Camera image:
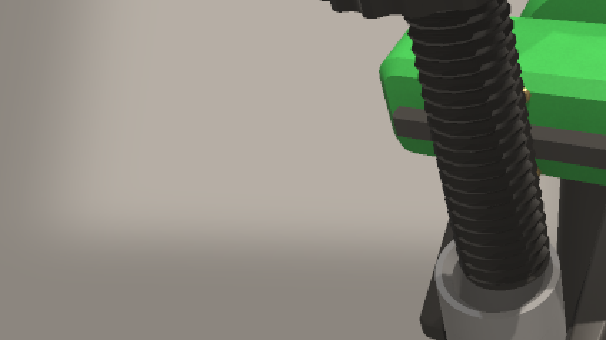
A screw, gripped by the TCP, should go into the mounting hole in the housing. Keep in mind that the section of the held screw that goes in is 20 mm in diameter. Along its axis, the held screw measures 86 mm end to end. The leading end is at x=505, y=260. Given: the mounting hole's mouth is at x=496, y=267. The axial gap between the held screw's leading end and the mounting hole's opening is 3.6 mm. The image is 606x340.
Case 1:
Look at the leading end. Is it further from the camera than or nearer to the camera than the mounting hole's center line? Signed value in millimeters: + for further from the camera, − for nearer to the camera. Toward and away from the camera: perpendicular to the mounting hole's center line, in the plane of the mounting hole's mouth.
-2
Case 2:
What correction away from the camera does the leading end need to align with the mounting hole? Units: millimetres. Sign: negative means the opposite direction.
+2
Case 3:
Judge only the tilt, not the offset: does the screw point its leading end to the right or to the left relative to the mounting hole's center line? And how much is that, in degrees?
3° right
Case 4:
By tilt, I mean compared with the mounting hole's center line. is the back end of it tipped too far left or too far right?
left
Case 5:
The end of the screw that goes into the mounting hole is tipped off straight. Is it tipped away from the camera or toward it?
toward
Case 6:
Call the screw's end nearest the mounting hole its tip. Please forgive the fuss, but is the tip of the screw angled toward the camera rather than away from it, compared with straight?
Yes
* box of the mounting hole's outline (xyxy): [450, 234, 543, 304]
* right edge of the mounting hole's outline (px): x=543, y=262
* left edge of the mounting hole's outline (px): x=450, y=273
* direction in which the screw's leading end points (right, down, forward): [0.19, 0.90, 0.39]
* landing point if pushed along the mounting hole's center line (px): x=507, y=272
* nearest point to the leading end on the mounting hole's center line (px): x=495, y=255
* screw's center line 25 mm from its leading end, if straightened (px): x=493, y=168
